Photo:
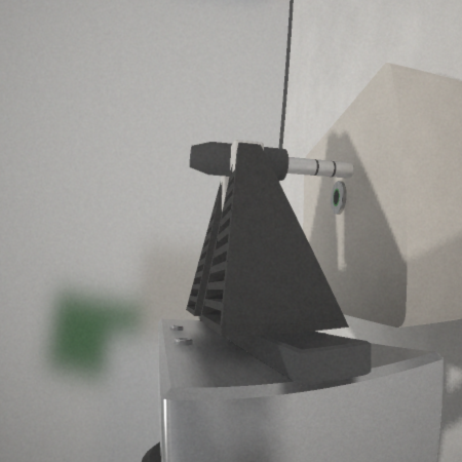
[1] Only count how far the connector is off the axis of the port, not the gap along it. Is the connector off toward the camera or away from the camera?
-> toward the camera
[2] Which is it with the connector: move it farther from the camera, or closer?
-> Move it farther from the camera, 19.5 mm.
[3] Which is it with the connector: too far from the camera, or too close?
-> Too close to the camera, 19.5 mm.
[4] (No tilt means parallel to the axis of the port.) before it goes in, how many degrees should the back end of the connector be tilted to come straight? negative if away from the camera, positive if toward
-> -8°
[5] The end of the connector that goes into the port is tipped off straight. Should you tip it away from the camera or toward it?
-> toward
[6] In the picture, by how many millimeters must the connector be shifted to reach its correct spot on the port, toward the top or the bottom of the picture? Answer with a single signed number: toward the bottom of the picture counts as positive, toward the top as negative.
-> +12.1 mm
